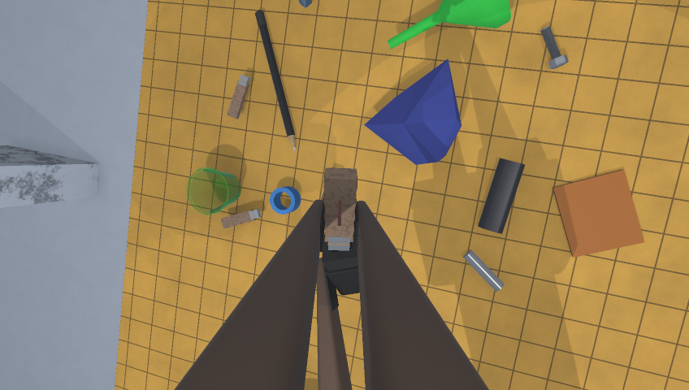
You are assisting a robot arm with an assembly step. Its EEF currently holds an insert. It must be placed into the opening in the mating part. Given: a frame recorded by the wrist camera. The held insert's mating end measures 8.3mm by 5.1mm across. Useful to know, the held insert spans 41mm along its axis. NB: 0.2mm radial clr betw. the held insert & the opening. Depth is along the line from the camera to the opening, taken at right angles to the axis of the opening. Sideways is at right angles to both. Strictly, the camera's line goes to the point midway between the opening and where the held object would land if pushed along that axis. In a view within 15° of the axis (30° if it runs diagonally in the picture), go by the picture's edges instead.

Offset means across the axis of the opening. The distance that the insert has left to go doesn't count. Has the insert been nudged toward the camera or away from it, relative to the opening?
Toward it
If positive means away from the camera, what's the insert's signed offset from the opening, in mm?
-2 mm
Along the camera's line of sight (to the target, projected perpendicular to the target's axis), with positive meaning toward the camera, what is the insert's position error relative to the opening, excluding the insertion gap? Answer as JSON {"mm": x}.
{"mm": 2}
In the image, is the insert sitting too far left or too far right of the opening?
Left
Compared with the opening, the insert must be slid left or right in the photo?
Right
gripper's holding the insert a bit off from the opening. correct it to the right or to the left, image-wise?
to the right
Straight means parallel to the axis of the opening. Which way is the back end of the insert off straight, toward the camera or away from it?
Toward the camera, by 8°.
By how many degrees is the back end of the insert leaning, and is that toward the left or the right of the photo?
17°, toward the right.
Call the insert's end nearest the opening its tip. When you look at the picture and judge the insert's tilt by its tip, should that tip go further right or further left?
The tip should go further right.
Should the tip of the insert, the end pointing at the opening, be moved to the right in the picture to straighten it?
Yes
